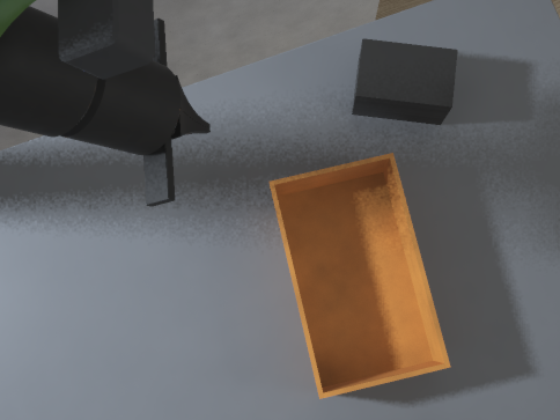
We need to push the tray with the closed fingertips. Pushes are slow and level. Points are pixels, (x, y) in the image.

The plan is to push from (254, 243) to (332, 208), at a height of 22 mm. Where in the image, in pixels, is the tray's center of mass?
(354, 275)

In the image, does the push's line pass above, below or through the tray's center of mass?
Above it

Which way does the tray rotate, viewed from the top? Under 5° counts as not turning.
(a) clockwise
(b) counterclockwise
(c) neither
a
